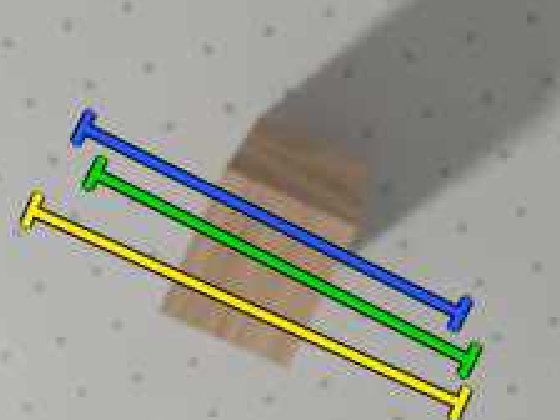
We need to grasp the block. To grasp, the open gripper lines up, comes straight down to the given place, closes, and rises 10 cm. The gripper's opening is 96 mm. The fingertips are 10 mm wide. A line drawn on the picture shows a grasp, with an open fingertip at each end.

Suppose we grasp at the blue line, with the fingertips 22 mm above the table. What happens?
It's held firmly, and lifts cleanly.
